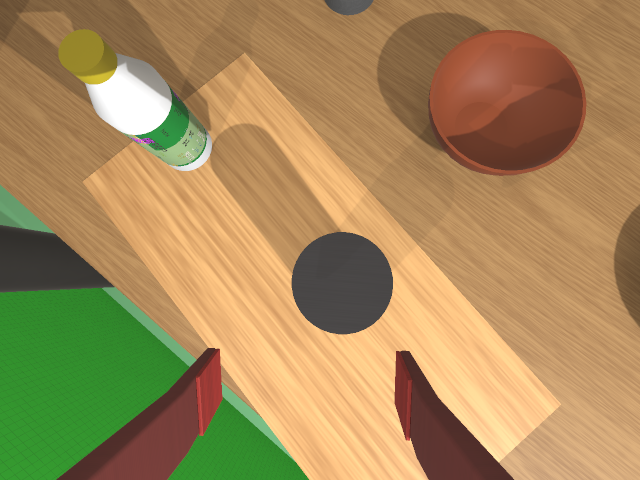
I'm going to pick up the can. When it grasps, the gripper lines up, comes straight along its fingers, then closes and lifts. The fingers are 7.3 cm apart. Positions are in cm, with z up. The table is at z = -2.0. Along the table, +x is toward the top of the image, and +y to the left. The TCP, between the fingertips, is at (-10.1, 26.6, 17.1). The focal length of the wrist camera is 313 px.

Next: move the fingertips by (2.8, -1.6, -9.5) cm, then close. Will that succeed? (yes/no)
yes

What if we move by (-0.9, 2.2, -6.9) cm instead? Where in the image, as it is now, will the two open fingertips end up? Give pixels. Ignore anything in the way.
(223, 355) and (337, 356)

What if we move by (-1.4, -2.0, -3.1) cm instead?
(279, 385) and (422, 387)

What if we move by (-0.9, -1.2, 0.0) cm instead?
(248, 396) and (425, 400)

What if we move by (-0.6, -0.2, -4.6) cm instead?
(253, 360) and (382, 362)

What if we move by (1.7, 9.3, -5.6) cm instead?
(106, 315) and (222, 316)

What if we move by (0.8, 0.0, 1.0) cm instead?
(213, 359) and (399, 362)

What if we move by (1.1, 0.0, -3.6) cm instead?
(245, 332) and (380, 333)

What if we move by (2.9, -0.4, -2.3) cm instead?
(248, 299) and (392, 300)
